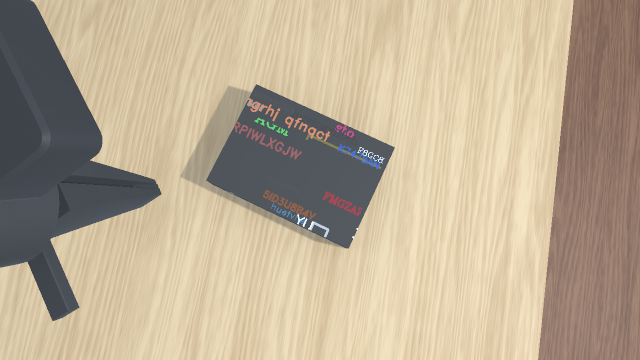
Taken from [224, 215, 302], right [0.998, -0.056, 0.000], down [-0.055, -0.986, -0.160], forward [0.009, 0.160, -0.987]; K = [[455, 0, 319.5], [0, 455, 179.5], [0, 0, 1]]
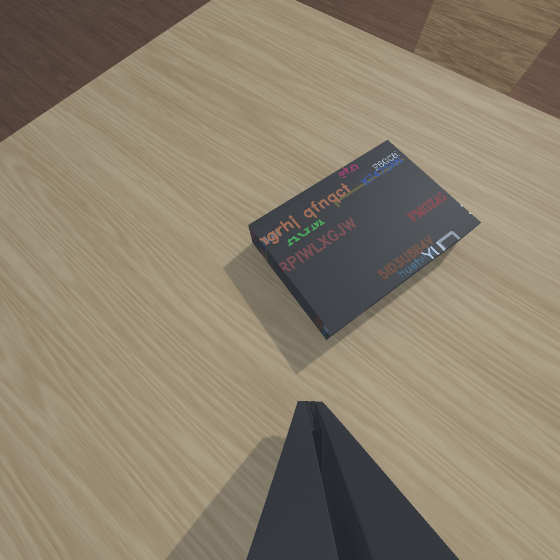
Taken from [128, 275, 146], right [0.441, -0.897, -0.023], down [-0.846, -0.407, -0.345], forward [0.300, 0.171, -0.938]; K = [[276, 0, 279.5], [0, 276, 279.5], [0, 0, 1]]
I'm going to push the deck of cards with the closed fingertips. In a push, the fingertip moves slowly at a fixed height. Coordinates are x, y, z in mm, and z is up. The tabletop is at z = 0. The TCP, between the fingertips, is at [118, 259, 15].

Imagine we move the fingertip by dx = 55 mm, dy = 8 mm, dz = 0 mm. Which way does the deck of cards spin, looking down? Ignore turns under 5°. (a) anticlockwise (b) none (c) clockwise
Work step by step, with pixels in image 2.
The push goes from [309, 420] to [340, 298].
In image 2, it goes mostly up.
The center of mass is at [359, 233]. Projected to the push's height, it's at [361, 228].
The push's line passes through the center of mass.
Pushing up, through the center of mass, slides it with almost no turn.
Answer: b

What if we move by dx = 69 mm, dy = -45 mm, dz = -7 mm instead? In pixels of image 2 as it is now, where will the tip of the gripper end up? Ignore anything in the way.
[448, 325]

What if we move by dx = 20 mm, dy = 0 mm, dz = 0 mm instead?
[327, 375]

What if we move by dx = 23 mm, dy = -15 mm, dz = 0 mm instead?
[362, 385]

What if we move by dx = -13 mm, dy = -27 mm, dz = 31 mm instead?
[385, 525]

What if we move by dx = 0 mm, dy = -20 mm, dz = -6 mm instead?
[350, 440]
